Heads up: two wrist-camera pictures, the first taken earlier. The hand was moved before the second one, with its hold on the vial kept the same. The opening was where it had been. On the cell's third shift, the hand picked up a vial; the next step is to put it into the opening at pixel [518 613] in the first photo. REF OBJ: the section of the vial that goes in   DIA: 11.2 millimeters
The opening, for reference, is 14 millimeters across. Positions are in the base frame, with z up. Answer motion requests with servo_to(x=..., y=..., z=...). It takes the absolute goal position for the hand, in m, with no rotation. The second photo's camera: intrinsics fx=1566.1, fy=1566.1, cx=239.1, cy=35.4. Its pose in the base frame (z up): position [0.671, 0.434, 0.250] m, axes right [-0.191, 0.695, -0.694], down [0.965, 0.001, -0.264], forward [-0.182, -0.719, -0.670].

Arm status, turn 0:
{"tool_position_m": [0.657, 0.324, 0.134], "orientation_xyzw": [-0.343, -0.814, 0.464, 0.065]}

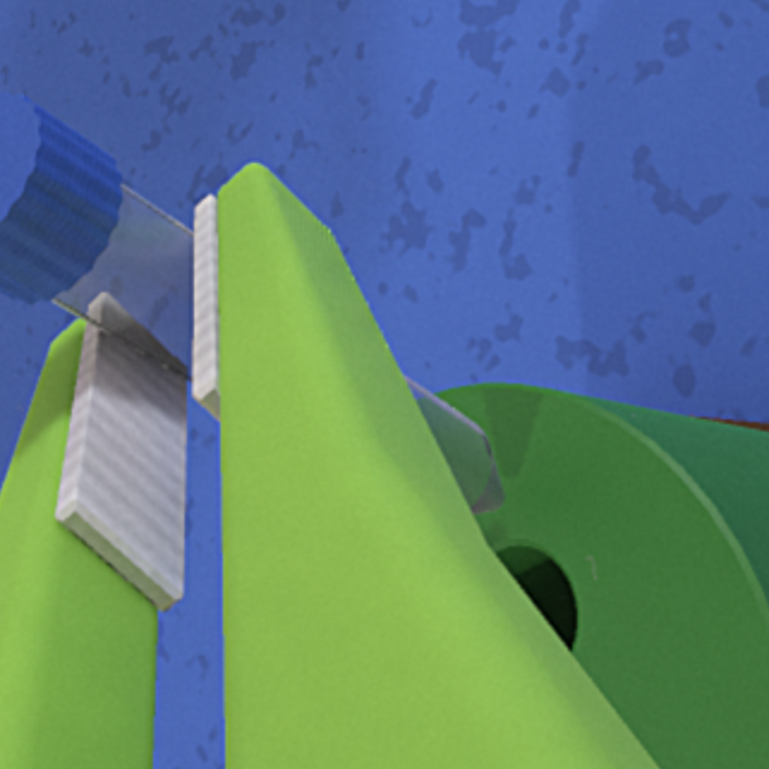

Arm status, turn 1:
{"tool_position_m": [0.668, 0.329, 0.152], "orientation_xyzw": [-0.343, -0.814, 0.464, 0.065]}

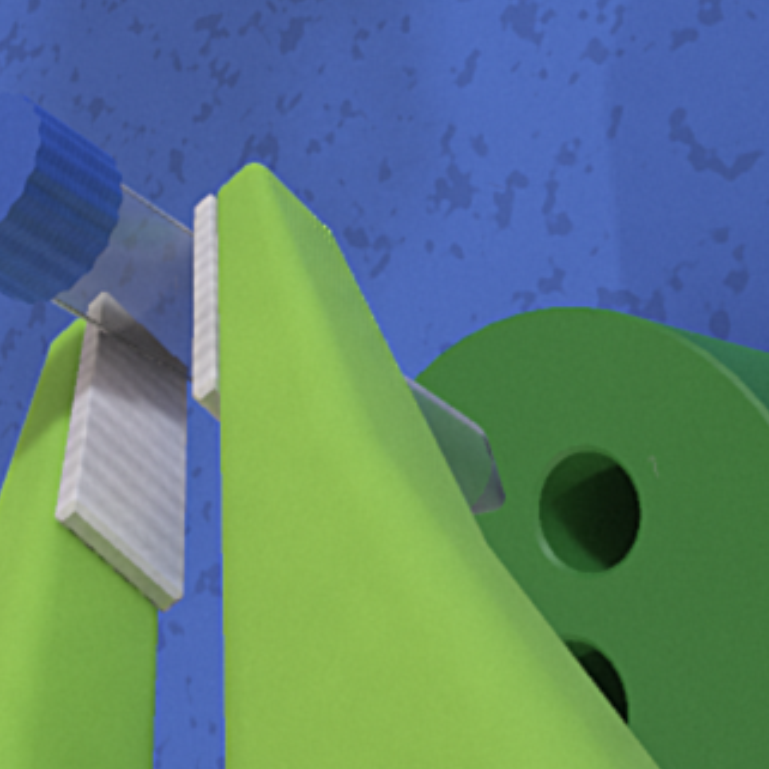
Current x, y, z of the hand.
[0.668, 0.329, 0.152]
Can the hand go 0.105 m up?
servo_to(x=0.668, y=0.329, z=0.257)
